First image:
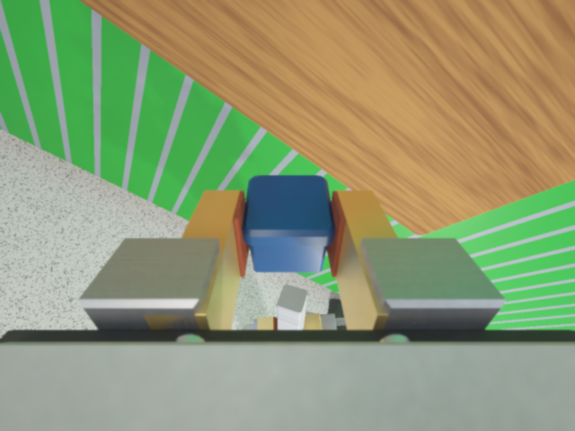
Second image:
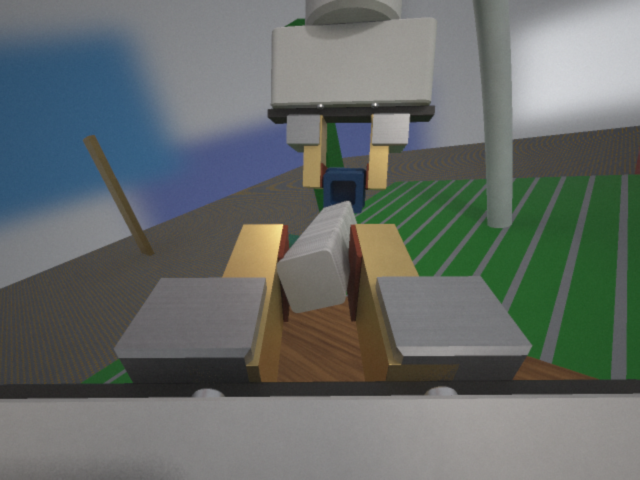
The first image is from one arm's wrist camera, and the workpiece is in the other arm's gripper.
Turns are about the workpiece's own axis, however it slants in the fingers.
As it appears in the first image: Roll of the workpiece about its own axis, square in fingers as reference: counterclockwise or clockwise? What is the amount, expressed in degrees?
clockwise, 18.5 deg
